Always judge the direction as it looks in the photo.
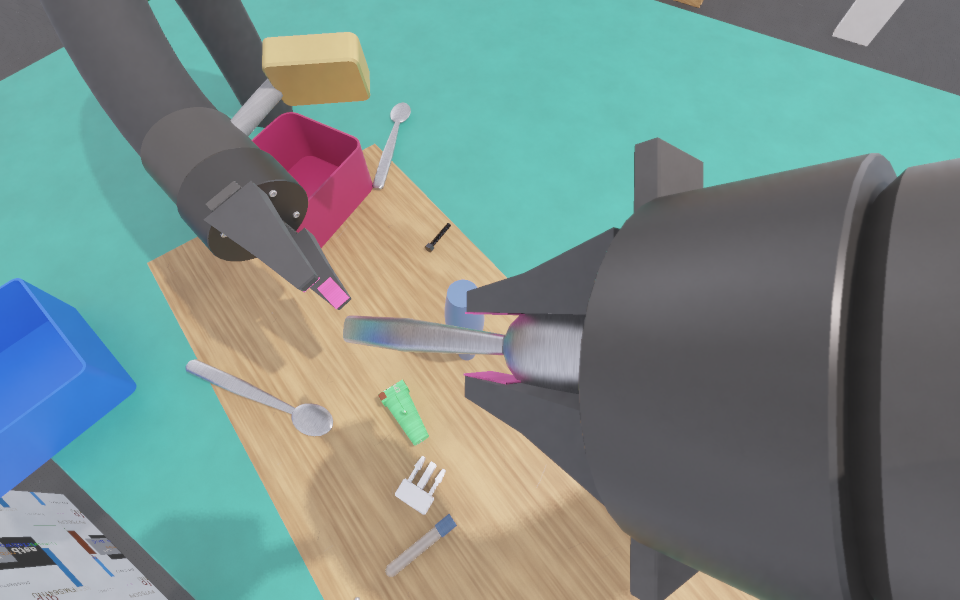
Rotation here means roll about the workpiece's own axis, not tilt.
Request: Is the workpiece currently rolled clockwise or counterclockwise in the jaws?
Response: clockwise
